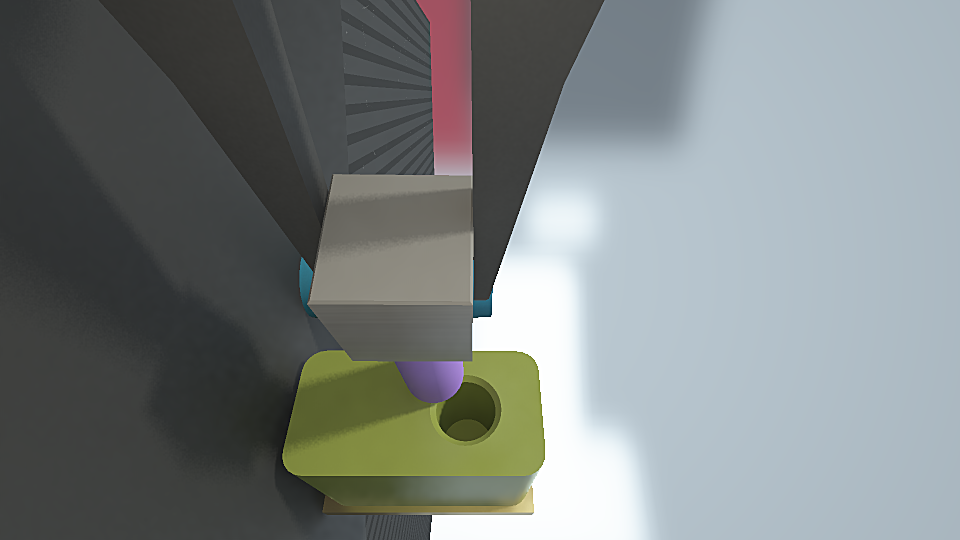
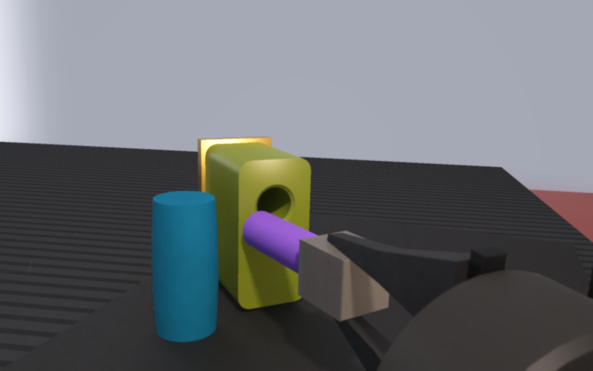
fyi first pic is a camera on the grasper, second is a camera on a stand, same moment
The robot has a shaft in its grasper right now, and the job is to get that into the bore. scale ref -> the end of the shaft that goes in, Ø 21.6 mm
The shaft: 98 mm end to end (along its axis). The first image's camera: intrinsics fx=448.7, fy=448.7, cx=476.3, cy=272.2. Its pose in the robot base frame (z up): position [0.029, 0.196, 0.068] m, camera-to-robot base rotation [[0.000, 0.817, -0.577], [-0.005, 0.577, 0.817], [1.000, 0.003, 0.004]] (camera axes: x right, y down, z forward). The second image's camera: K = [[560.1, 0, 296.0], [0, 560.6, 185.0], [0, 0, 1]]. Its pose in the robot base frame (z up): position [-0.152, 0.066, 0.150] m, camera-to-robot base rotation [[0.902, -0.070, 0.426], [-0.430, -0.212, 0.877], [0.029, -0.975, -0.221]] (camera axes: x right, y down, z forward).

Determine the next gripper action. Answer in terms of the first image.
Tilt the shaft's back end 8° farther from the camera, pivoting on its leading end. Move the shaft 9.8 mm right and 13.7 mm closer to the camera. Then guide it straight in.
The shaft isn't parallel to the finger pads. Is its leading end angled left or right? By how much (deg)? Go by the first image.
Left, 1°
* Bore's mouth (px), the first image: [465, 408]
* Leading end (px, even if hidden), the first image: [434, 374]
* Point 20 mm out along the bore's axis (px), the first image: [464, 388]
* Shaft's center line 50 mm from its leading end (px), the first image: [421, 327]
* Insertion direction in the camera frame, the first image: [-0.01, 0.58, 0.82]
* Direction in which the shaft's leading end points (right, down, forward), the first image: [-0.01, 0.46, 0.89]
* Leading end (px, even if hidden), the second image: [257, 228]
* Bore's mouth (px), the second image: [275, 205]
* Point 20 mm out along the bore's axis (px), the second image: [289, 214]
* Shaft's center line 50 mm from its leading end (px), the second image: [306, 253]
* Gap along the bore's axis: 2.4 mm
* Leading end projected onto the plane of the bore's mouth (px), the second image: [256, 227]
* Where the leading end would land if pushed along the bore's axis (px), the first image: [435, 377]
